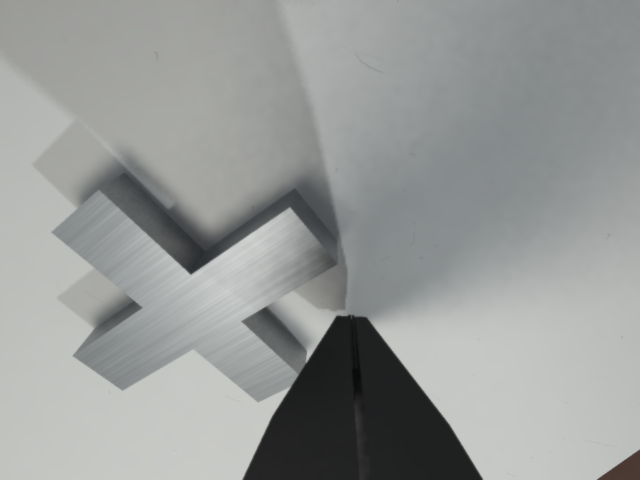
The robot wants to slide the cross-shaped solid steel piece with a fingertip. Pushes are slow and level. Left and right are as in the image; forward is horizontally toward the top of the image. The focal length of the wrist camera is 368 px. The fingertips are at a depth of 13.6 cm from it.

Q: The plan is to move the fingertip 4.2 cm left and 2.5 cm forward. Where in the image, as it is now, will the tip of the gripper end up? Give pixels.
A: [229, 274]

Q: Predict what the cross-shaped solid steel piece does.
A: It slides, and turns counterclockwise by about 25° (seen from above).
